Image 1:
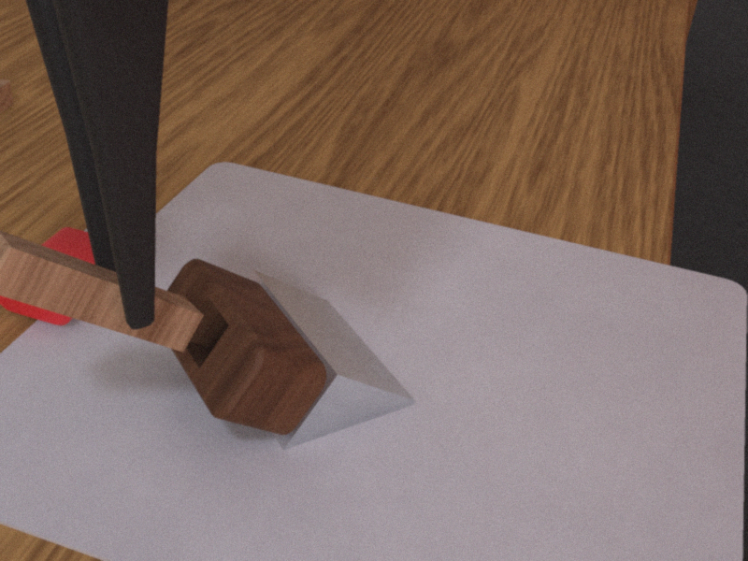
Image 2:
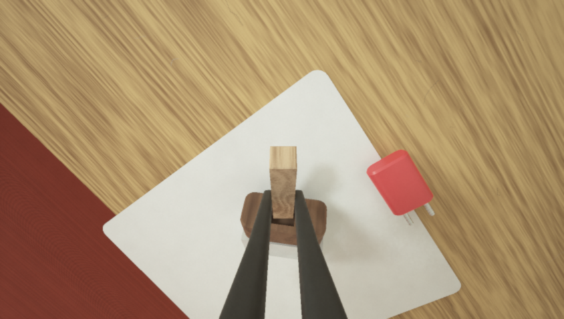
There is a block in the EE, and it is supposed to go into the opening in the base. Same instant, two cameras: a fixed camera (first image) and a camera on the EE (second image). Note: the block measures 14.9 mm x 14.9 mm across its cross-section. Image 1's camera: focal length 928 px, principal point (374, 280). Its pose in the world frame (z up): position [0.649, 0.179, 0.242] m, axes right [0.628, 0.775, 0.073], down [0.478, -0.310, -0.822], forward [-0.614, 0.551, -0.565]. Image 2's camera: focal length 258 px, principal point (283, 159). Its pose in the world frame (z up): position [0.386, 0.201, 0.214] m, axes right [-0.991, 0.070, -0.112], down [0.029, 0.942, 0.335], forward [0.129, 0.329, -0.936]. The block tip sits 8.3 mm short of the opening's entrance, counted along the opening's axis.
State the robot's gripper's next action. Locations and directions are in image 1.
Roll the block 8 degrees clockwise, as seen from its rear end. Then slide it straight in.
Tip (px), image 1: (186, 324)
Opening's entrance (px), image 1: (203, 331)
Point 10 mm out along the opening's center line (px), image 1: (181, 324)
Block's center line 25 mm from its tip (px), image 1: (126, 305)
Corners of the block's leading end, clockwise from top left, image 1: (186, 301), (203, 316), (185, 349), (169, 332)
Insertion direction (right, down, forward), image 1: [0.65, 0.30, 0.70]
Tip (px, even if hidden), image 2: (283, 209)
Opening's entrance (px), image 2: (283, 213)
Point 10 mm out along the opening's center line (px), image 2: (283, 208)
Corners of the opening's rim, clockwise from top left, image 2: (273, 200), (296, 203), (293, 226), (269, 223)
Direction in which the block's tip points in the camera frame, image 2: [0.00, 0.55, 0.83]
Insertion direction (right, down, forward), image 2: [0.00, 0.55, 0.83]
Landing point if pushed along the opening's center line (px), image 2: (283, 213)
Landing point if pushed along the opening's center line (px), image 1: (204, 331)
